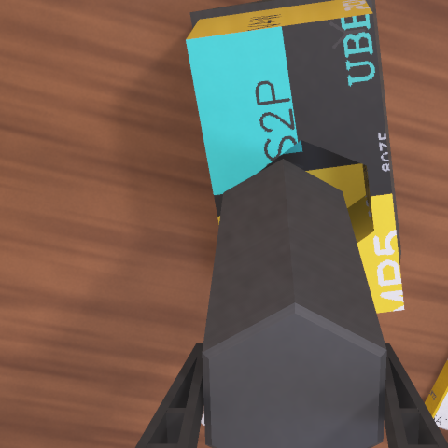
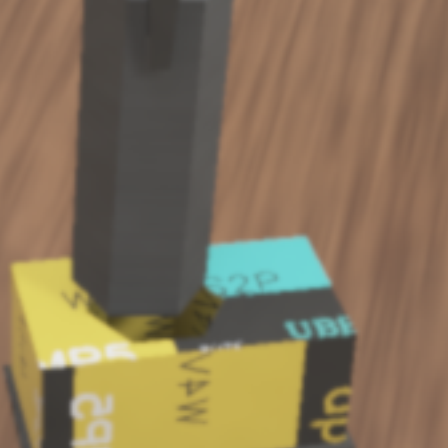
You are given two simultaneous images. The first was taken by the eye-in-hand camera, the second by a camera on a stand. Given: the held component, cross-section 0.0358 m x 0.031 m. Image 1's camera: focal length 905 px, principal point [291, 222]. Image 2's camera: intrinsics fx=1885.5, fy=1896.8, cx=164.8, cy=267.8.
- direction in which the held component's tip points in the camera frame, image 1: [-0.03, -0.33, 0.94]
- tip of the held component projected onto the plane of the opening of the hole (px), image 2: [138, 289]
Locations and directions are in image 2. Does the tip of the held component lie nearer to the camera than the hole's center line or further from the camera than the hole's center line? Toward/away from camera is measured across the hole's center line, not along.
further
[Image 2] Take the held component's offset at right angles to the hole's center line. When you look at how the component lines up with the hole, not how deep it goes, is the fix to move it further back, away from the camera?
No
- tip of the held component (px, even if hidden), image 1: [283, 222]
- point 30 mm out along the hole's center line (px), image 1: [312, 250]
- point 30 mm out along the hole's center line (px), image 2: [159, 205]
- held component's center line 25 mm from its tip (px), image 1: [285, 257]
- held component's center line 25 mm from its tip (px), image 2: [144, 202]
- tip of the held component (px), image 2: [138, 283]
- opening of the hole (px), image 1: [310, 206]
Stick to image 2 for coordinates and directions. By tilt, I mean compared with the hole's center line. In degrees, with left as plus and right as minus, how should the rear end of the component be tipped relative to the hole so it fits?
+2°
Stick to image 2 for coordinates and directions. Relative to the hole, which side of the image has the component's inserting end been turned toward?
Left
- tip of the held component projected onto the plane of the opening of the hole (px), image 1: [283, 220]
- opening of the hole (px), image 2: [155, 304]
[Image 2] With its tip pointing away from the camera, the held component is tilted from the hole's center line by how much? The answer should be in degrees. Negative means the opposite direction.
2
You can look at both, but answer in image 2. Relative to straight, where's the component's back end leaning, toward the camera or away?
It's leaning toward the camera.
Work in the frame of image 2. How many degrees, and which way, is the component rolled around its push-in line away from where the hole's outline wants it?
8° clockwise.
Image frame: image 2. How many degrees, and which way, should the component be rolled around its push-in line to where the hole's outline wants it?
8° counterclockwise.
